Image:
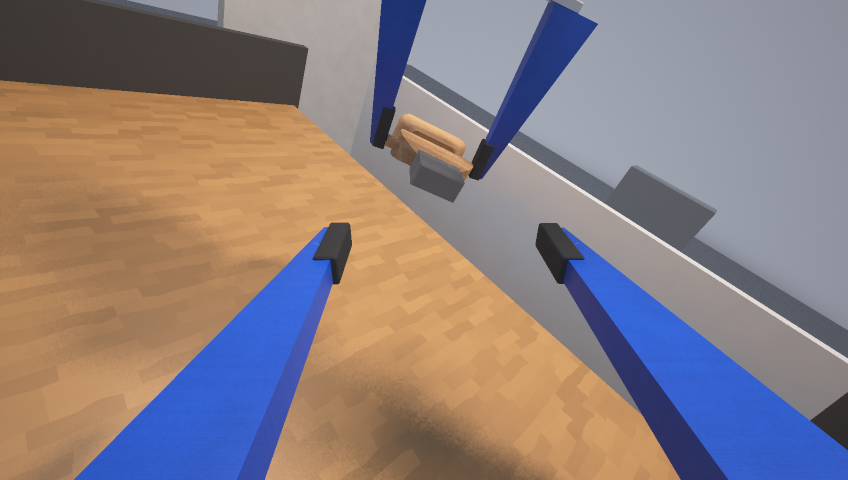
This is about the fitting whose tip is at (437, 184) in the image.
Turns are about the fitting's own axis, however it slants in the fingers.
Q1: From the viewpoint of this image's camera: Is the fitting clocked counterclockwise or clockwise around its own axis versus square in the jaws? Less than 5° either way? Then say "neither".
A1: Clockwise
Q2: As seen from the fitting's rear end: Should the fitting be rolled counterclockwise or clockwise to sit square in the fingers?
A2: Clockwise
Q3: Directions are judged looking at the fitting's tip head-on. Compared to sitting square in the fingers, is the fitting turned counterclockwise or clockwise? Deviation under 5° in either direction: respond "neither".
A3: Clockwise
